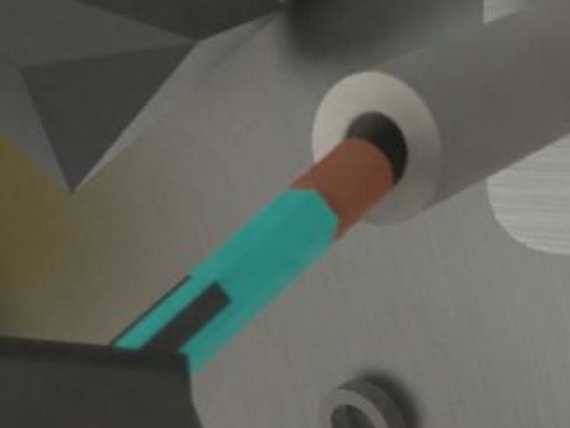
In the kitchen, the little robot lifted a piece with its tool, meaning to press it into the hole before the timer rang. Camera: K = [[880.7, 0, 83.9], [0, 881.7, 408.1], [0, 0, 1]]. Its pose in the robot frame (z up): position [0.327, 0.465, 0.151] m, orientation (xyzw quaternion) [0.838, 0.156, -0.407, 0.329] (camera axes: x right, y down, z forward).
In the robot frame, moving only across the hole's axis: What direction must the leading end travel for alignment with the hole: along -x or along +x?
-x
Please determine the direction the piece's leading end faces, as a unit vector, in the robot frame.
[-0.11, 0.20, -0.97]
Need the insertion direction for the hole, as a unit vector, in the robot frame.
[0.00, 0.00, -1.00]
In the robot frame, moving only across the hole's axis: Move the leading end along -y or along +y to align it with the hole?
+y
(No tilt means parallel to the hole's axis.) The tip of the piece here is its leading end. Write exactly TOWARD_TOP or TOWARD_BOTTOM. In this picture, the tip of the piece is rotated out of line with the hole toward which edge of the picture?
TOWARD_TOP
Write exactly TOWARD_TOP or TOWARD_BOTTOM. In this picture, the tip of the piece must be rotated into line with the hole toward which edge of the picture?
TOWARD_BOTTOM
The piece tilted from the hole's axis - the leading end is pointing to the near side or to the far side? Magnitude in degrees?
Near side, 3°
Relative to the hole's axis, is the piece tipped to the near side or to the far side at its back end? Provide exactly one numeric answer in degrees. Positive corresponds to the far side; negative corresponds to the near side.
3
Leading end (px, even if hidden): [365, 166]
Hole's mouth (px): [372, 151]
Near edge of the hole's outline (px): [402, 137]
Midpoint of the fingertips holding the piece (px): [79, 408]
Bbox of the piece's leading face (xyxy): [342, 141, 389, 190]
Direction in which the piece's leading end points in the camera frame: [0.69, -0.62, 0.36]
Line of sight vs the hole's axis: 40°
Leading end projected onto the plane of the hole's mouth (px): [376, 161]
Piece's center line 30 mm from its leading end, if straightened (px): [202, 242]
